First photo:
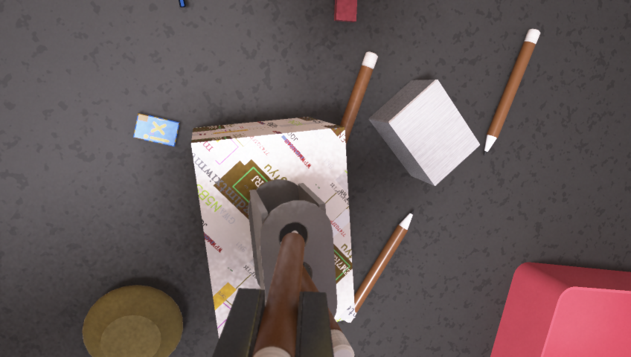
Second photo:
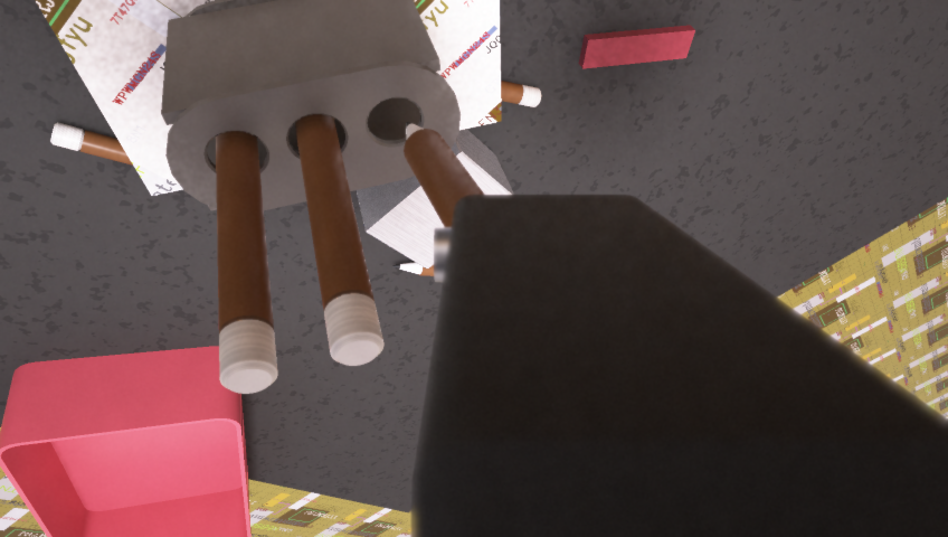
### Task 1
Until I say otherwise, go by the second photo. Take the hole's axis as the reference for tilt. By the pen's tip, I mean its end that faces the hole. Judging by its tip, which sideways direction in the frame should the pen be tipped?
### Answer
Right
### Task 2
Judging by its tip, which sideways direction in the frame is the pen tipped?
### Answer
Left
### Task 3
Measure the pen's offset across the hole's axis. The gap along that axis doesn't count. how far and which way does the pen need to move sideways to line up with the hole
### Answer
2.8 mm left
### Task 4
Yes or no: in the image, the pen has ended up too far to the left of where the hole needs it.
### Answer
No
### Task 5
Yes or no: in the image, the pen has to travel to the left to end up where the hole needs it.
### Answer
Yes
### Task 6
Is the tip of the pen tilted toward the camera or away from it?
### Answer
away
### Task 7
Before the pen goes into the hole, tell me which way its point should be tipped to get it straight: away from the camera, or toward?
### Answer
Toward
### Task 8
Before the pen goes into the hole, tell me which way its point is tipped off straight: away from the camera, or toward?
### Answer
Away
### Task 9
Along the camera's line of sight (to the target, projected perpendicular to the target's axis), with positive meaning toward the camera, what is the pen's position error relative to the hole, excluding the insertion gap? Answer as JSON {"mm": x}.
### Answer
{"mm": -1.1}
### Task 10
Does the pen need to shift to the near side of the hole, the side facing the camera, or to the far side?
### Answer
near
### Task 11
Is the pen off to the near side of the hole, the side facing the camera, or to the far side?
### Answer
far
